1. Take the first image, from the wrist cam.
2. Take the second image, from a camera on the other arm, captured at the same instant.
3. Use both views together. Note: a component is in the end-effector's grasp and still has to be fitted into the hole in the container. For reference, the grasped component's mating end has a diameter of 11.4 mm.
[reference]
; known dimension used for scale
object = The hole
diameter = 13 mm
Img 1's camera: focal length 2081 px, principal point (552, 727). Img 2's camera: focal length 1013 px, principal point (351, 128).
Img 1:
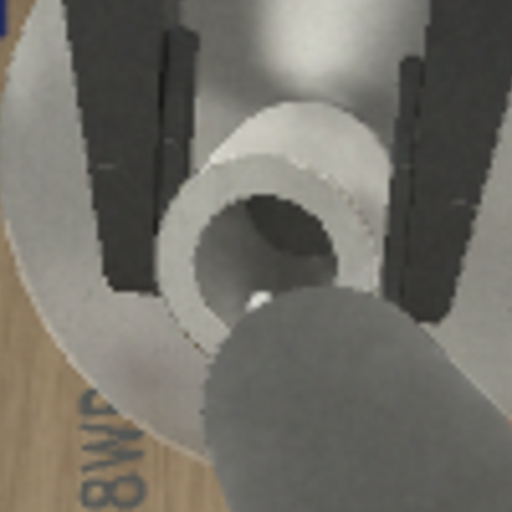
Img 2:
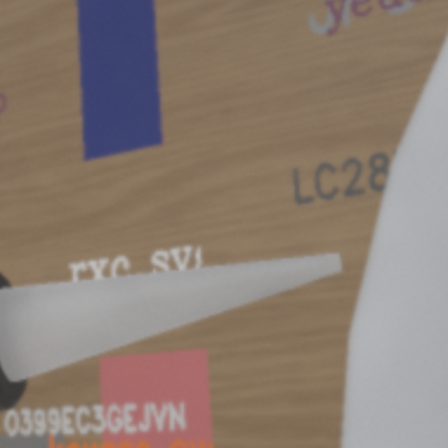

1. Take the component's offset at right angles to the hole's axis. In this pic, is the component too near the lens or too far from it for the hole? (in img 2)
Too far
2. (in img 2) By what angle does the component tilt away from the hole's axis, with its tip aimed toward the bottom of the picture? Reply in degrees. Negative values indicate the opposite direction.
-12.2
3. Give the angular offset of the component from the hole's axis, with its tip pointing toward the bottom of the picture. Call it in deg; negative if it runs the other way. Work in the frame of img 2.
-12.2
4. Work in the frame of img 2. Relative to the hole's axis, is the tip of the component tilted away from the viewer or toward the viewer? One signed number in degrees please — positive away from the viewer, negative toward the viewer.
1.5
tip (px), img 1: (262, 305)
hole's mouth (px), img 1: (265, 267)
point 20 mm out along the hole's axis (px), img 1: (239, 313)
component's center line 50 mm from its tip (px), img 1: (342, 436)
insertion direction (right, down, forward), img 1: [-0.02, -0.39, 0.92]
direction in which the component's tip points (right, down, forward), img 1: [-0.23, -0.36, 0.90]
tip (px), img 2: (340, 261)
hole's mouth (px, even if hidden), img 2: (391, 259)
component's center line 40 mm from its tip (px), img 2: (20, 332)
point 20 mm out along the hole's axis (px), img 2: (228, 259)
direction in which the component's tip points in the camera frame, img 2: [0.98, -0.21, 0.07]
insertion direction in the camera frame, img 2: [1.00, 0.00, 0.02]
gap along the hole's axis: 6.2 mm
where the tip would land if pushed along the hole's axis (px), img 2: (390, 261)
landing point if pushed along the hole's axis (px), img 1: (269, 291)
